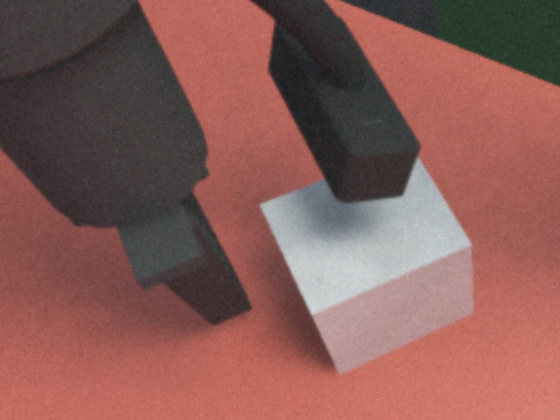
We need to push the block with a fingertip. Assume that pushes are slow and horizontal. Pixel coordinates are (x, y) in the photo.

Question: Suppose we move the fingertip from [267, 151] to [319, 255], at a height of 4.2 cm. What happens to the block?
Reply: It slides, and turns counterclockwise by about 25° (seen from above).
